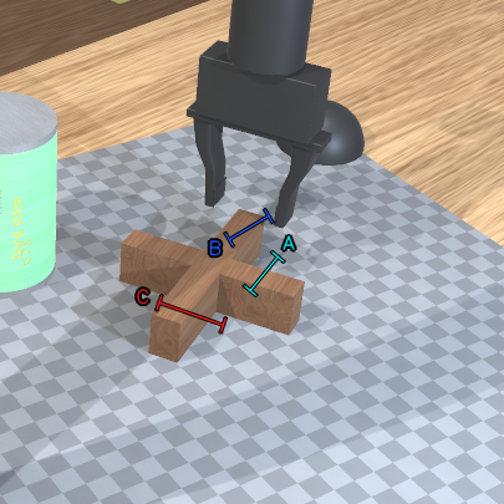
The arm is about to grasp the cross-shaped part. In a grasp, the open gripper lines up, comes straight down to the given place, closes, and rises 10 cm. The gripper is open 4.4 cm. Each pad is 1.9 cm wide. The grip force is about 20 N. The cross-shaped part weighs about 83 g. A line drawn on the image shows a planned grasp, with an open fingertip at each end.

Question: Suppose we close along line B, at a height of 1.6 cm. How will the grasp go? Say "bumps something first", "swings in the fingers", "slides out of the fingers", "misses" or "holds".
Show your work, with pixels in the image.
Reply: Open fingertips: (229, 239) and (268, 216)
Way in: a finger hits the cross-shaped part at (241, 228).
Answer: bumps something first
